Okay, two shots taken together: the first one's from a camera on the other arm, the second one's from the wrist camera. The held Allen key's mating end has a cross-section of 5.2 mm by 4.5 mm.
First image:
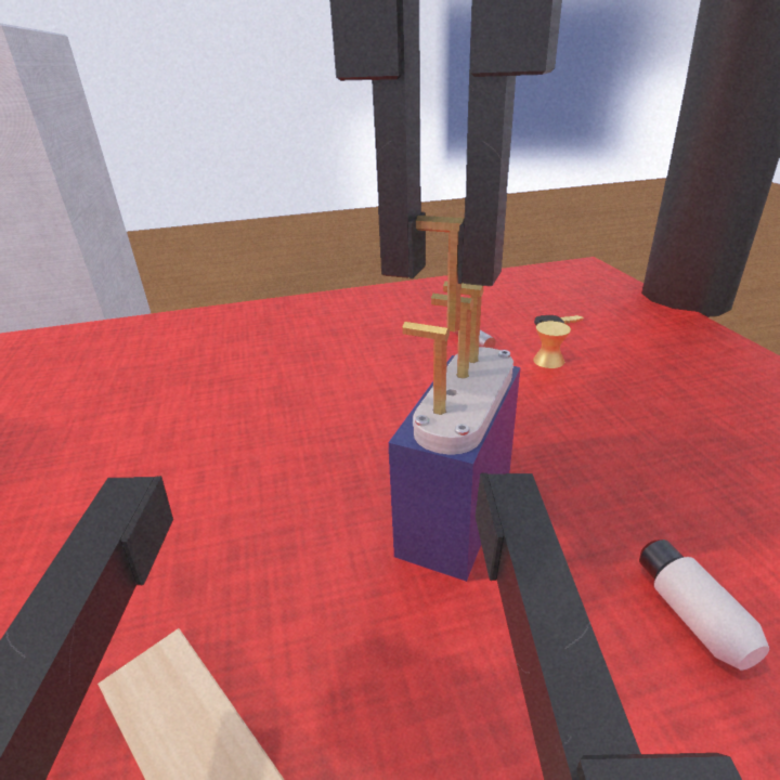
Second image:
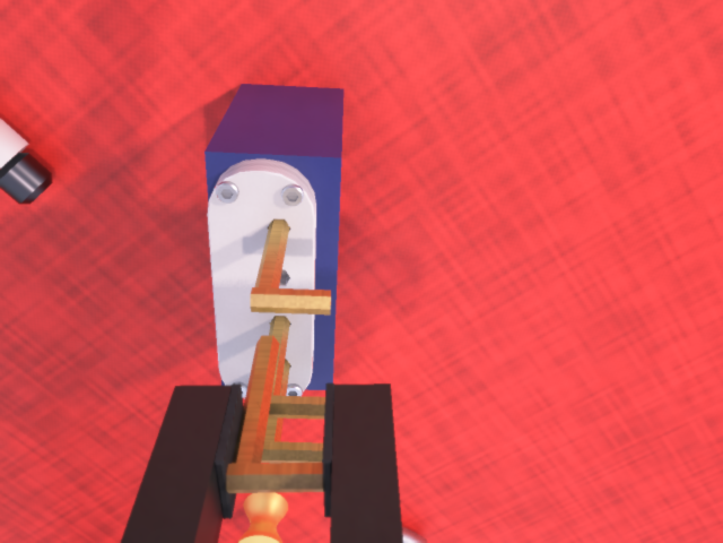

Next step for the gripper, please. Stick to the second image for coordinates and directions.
Turn the held Allen key 3 deg clockwise, as seen from its back end. Then push it straight in.
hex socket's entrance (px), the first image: [451, 392]
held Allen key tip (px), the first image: [453, 329]
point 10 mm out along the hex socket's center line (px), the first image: [452, 371]
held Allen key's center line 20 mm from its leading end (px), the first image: [454, 279]
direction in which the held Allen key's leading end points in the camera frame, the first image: [0.04, 0.85, 0.53]
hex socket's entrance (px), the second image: [279, 278]
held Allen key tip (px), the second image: [268, 342]
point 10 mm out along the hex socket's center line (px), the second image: [276, 298]
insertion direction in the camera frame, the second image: [-0.02, -0.51, 0.86]
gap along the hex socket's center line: 29 mm
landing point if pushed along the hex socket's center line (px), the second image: [279, 278]
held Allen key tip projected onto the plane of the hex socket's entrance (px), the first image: [451, 392]
